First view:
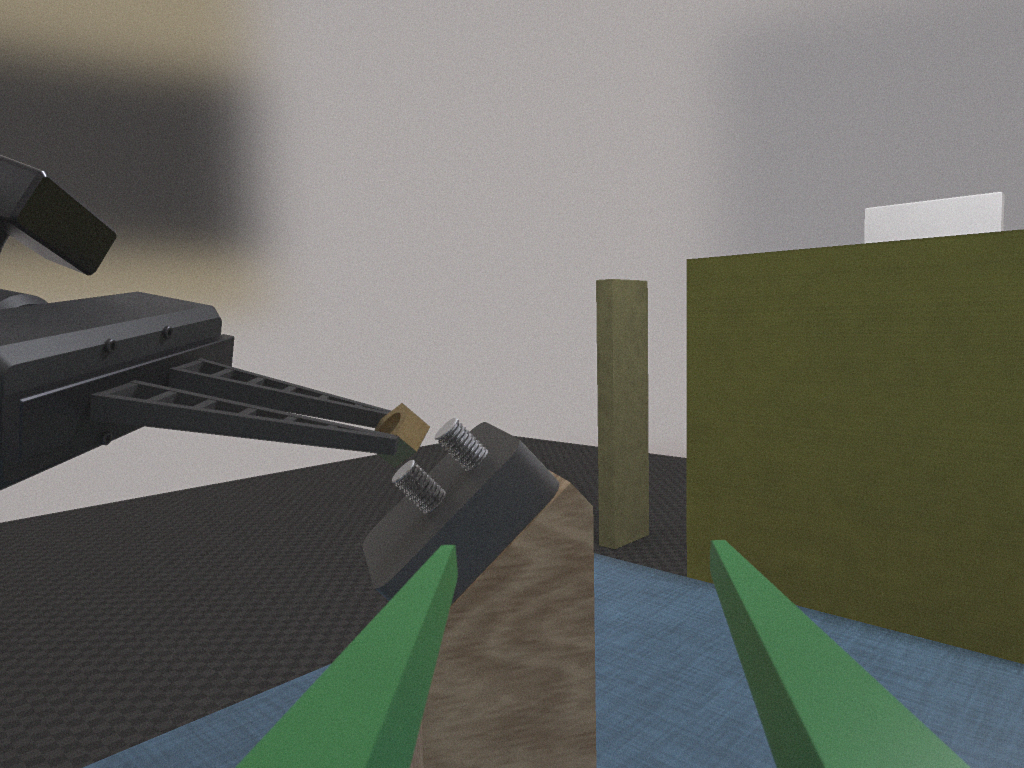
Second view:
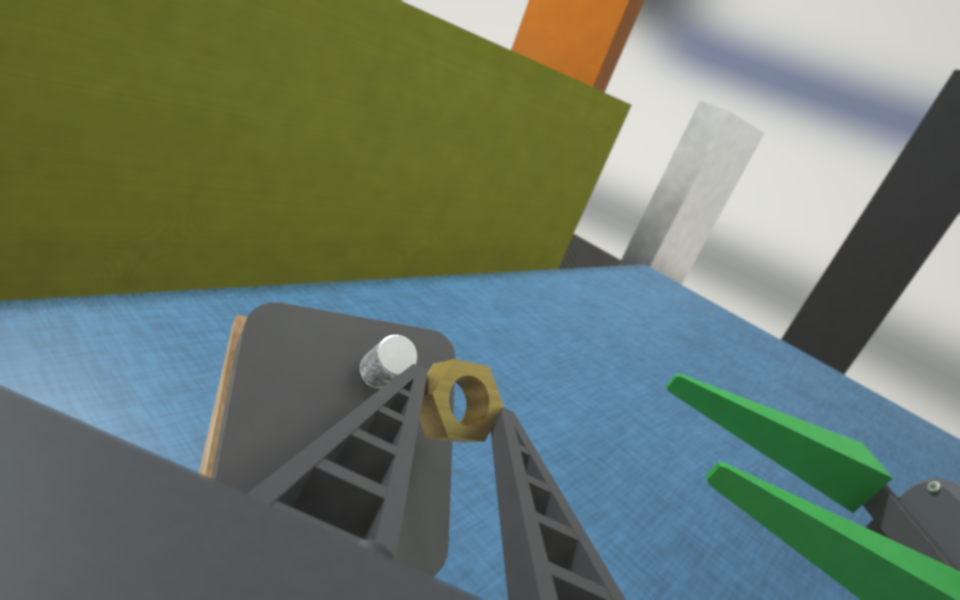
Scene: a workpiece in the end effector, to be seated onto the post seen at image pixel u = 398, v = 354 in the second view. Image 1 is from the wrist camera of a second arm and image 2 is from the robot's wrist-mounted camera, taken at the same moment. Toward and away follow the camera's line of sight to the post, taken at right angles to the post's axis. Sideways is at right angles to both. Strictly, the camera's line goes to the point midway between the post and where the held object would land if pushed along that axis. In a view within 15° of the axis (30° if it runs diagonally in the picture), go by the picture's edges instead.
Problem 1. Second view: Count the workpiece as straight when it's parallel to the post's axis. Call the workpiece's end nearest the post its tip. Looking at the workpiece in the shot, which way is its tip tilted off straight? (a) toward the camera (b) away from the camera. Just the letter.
a
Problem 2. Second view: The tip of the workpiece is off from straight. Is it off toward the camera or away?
toward
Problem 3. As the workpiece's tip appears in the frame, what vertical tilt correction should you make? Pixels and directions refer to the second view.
Tip tilted down
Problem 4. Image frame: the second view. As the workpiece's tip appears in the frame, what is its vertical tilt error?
Tip tilted up
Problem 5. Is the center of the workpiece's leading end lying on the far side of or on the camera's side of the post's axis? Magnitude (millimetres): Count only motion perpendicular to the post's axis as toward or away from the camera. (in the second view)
far side, 1.4 mm
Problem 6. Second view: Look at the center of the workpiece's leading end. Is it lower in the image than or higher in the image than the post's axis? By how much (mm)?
lower, 18.0 mm
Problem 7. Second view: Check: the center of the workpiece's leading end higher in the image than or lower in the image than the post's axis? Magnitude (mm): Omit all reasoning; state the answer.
lower, 18.0 mm
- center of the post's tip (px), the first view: (445, 428)
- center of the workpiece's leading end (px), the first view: (408, 443)
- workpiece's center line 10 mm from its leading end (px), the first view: (388, 426)
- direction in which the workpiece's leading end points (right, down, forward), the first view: [0.65, 0.62, 0.43]
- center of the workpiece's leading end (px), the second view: (446, 403)
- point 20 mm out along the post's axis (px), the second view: (425, 334)
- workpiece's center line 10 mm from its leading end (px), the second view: (469, 400)
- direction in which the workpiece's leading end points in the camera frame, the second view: [-0.60, 0.21, 0.77]
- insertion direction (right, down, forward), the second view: [-0.45, 0.33, 0.83]
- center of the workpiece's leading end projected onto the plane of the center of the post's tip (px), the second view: (434, 408)
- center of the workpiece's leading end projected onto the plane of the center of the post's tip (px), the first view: (424, 458)
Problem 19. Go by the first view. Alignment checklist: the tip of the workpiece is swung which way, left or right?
right
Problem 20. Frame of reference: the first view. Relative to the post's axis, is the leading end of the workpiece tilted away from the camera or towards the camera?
away
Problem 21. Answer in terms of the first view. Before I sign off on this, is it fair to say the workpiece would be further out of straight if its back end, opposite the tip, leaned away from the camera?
No
